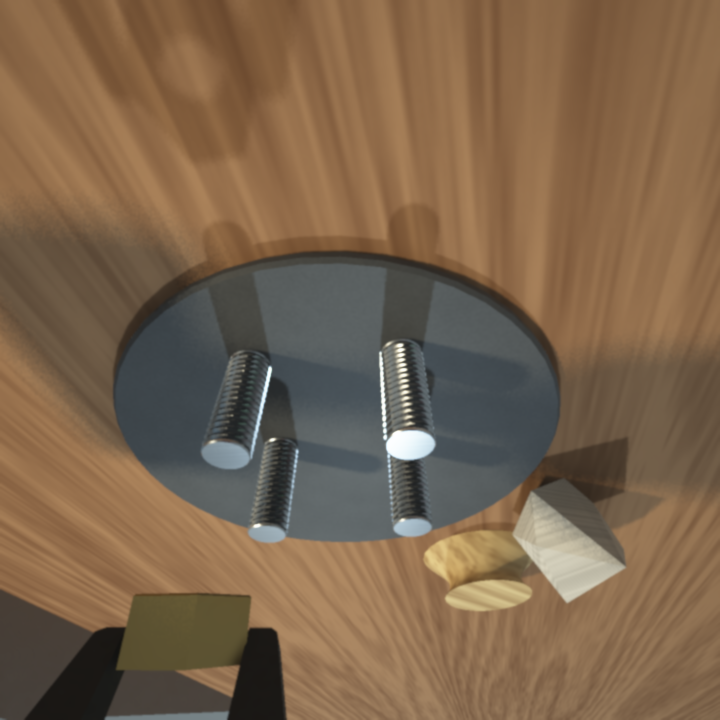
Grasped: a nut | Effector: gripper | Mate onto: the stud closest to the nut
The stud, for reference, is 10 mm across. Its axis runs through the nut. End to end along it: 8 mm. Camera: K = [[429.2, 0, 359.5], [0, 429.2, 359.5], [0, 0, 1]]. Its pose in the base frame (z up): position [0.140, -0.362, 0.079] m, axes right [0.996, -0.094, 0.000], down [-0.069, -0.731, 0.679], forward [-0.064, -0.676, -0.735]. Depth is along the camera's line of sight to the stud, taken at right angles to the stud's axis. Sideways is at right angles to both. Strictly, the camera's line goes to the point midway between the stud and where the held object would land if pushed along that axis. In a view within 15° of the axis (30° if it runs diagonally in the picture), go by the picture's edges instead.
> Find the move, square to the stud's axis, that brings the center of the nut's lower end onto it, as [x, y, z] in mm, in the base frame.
[-0.8, 0.1, 0.0]
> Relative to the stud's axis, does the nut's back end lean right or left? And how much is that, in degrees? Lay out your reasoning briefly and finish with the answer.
Leading end at (192, 596)
10 mm back along its center line: (178, 677)
If it were straight, that would be at (171, 676)
The difference has a component of 7.8 px right
At about 7.62 px/mm, that's 7.8 / 7.62 = 1.0 mm
Its back end leans asin(1.0 / 10) = 6° that way, so its leading end points left
Final answer: right, 6°
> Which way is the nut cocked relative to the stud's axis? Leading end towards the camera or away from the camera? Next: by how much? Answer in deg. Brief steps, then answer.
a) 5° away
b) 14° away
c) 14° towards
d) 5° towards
If it were straight, the nut would be seen about 73° from end-on
It's seen about 87° from end-on
Its back end leans 87 - 73 = 14° away from the camera, so its leading end points towards the camera
Final answer: c
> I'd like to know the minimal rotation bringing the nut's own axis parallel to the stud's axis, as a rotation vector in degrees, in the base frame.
[-16, 1, 0]
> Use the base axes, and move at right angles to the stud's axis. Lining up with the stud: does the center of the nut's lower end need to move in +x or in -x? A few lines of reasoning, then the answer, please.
Move right ≈ -0.7 mm, along [0.90, -0.43, 0.00]
Move away from the camera ≈ 0.3 mm, along [-0.43, -0.90, 0.00]
x: -0.7 × 0.9 + 0.3 × -0.43 = -0.8 mm
Final answer: -x
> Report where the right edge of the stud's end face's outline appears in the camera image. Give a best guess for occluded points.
(250, 460)
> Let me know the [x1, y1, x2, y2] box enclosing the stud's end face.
[200, 441, 250, 469]
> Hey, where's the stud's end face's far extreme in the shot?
(222, 469)
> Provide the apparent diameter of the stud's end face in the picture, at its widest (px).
51 px
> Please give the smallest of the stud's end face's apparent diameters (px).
28 px
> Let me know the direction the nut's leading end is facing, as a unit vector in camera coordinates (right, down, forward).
[-0.01, -0.85, 0.52]
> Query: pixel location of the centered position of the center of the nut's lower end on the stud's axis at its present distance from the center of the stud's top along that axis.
(187, 596)
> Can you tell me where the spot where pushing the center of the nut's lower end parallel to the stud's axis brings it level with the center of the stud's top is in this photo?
(229, 456)
